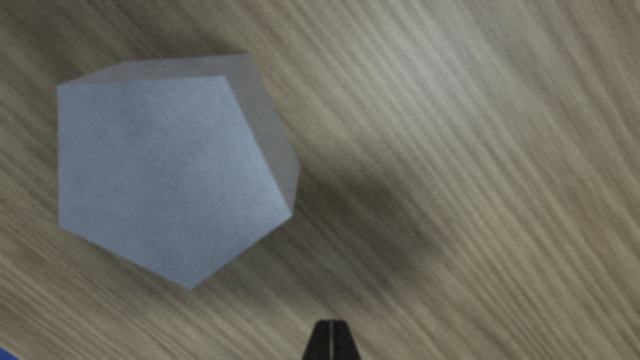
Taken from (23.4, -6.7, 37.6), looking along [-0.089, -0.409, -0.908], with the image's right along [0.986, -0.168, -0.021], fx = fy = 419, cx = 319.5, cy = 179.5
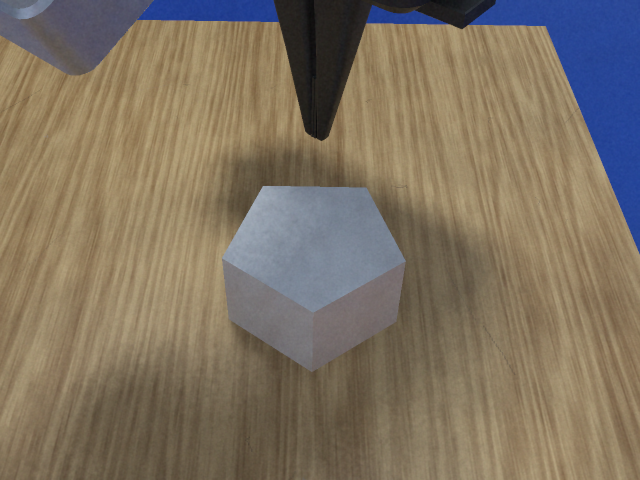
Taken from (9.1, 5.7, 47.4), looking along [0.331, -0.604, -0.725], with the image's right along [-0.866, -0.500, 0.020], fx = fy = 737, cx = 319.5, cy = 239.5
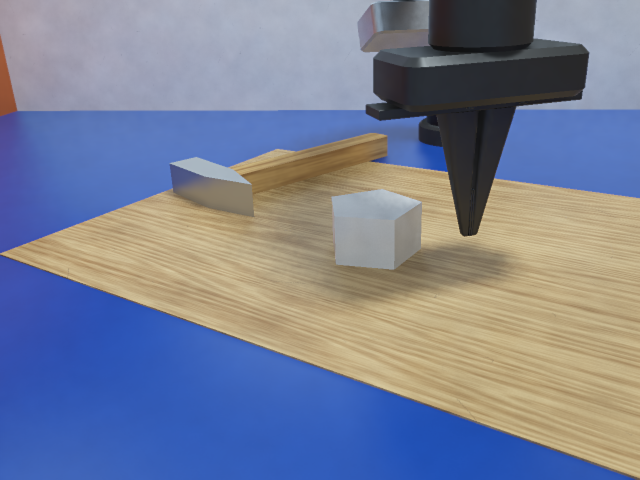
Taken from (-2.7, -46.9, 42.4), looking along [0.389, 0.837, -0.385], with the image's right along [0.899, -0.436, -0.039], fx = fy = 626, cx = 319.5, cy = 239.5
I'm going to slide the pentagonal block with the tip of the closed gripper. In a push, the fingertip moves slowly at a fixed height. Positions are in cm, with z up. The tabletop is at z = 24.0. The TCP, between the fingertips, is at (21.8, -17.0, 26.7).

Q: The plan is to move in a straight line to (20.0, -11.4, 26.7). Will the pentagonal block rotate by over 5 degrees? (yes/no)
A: yes

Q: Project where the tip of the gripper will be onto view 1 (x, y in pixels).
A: (237, 186)

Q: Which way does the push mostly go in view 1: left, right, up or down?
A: up

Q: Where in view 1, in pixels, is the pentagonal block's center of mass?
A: (186, 161)

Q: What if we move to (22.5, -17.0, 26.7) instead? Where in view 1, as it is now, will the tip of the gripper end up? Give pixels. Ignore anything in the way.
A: (348, 321)
